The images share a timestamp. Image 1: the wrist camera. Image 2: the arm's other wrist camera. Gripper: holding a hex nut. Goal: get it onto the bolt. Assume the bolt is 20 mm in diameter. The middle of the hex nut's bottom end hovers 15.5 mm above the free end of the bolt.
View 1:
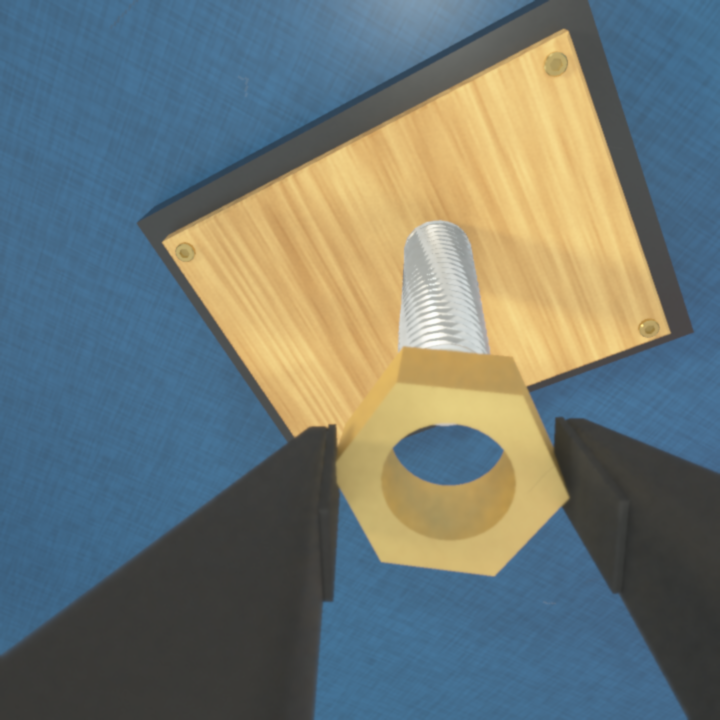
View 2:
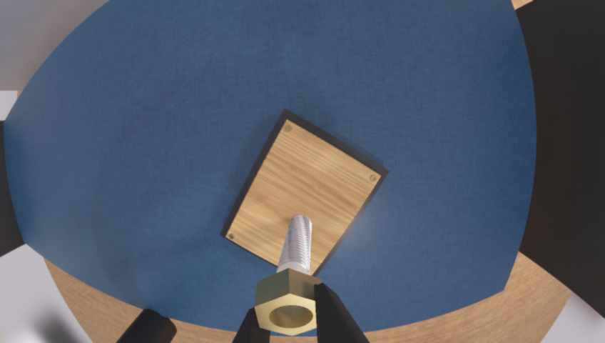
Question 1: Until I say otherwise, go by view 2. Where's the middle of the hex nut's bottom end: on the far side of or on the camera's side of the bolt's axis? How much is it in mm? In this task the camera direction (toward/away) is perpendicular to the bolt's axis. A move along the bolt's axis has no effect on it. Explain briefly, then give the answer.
View 2: leading end at (289, 292), bolt at (292, 274)
View 1: leading end at (447, 434), bolt at (445, 388)
Let g be the gap along the axis, d the offset away from view 2's camera, and s the offset to the right in view 2
s ≈ 0.0 mm
In view 2 it looks 9.6 mm out along the axis: 0.61 g + 0.79 d = 9.6
In view 1 it looks 8.3 mm out along the axis: 0.54 g - 0.58 d - 0.61 s = 8.3
Solving: g = 15.5 mm, d = 0.2 mm
So: far side, 0.2 mm
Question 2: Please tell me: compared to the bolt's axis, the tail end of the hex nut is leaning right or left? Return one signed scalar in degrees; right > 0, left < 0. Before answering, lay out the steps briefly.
Leading end at (289, 292)
10 mm back along its center line: (290, 306)
If it were straight, that would be at (287, 304)
The difference has a component of 3.0 px right
At about 2.05 px/mm, that's 3.0 / 2.05 = 1.5 mm
Its tail end leans asin(1.5 / 10) = 9° that way, so its leading end points left
So: +9
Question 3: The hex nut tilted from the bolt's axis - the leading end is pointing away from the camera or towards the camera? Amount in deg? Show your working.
If it were straight, the hex nut would be seen about 42° from end-on
It's seen about 49° from end-on
Its tail end leans 49 - 42 = 7° away from the camera, so its leading end points towards the camera
So: towards, 7°
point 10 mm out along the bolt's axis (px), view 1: (446, 417)
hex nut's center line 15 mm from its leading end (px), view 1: (447, 477)
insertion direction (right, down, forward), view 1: [0.08, -0.50, 0.86]
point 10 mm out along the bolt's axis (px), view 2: (290, 285)
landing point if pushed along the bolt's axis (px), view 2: (292, 275)
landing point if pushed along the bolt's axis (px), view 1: (445, 387)
